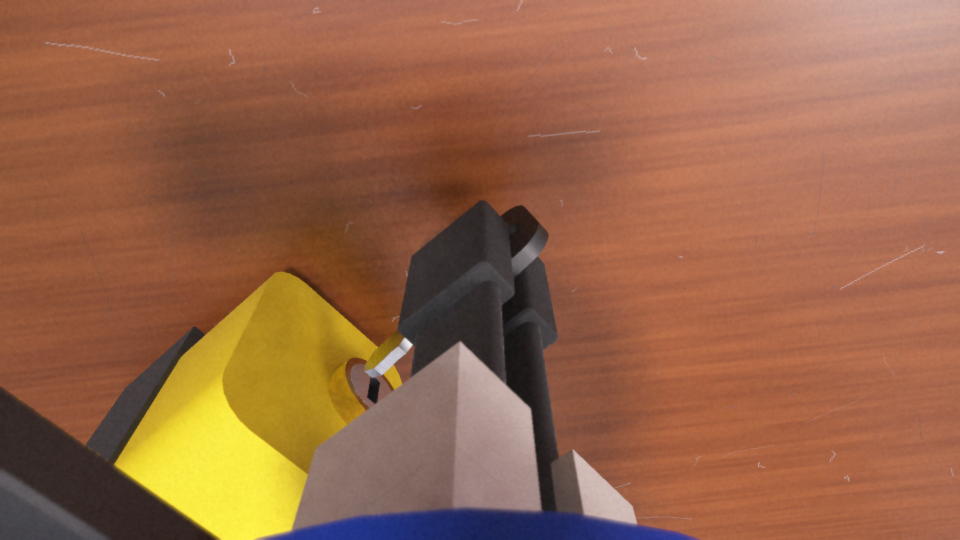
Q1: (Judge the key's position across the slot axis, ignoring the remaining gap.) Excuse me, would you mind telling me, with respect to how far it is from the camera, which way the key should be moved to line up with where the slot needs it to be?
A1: Farther from the camera
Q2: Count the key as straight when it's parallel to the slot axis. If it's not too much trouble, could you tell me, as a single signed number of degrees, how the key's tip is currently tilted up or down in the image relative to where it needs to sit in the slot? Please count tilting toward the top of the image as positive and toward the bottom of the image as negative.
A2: -4°
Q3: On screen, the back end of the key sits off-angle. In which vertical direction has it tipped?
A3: Up
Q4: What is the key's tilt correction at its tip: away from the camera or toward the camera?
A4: The tip needs 9° away from the camera.
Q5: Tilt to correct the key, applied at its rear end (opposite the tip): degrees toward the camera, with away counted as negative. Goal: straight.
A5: 9°
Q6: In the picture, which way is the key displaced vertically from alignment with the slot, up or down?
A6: Up
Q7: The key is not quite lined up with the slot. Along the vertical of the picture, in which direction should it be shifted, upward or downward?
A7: Downward
